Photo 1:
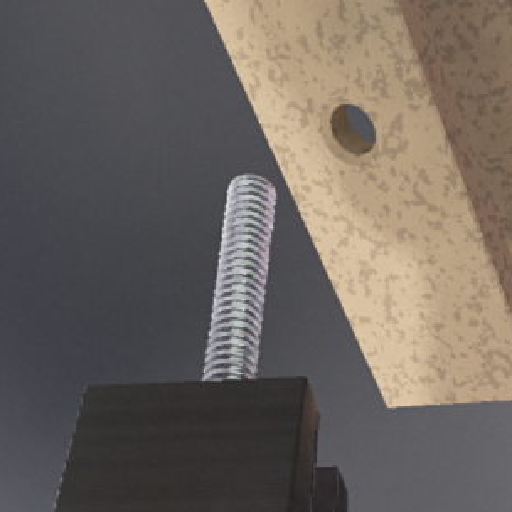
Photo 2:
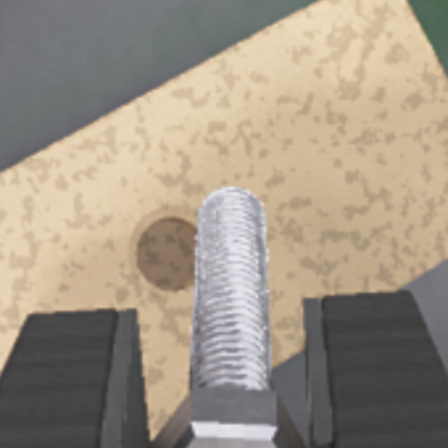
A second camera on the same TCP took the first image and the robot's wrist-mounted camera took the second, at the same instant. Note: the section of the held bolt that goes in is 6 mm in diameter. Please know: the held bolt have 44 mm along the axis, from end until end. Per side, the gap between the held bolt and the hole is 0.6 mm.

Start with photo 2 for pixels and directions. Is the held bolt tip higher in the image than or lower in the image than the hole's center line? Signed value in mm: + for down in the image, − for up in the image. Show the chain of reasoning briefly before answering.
Tip at (231, 216), hole at (175, 253)
Gap along the axis ≈ 19.7 mm
Pushed straight in, it lands at (172, 229)
Its miss has a component of 24.4 px up in the image
Scale that way ≈ 10.32 px/mm
Offset = 24.4 / 10.32 = 2.4 mm
=> -2.4
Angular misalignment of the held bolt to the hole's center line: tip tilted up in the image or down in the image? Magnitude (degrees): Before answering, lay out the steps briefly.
Tip at (231, 216)
30 mm back along its center line: (230, 386)
If it were straight, that would be at (356, 189)
The difference has a component of 170.5 px down in the image
At about 14.17 px/mm, that's 170.5 / 14.17 = 12.0 mm
Its tail end leans asin(12.0 / 30) = 24° that way, so its tip points up in the image
=> 24° up
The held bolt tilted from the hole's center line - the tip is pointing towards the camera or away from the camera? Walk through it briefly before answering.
Tip at (231, 216)
30 mm back along its center line: (230, 386)
If it were straight, that would be at (356, 189)
The difference has a component of 140.0 px towards the camera
At about 13.44 px/mm, that's 140.0 / 13.44 = 10.4 mm
Its tail end leans asin(10.4 / 30) = 20° that way, so its tip points away from the camera
=> Away
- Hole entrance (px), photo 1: (348, 133)
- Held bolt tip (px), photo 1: (252, 189)
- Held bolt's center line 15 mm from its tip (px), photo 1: (241, 282)
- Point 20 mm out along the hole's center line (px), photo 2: (236, 243)
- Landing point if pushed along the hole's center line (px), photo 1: (334, 129)
